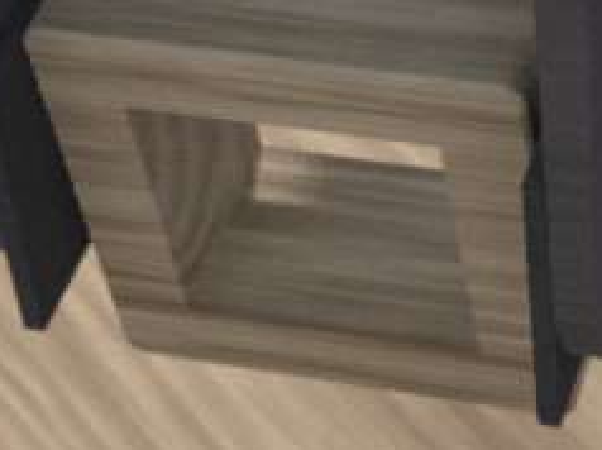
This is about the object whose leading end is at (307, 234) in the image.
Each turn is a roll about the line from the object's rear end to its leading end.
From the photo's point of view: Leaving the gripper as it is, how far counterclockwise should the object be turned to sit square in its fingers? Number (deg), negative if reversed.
-3
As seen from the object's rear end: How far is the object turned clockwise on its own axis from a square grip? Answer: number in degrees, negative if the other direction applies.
+3
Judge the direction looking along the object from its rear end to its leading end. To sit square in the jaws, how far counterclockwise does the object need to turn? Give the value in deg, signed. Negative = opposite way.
+3
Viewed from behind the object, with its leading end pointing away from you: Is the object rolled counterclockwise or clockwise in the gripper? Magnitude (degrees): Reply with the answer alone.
clockwise, 3°
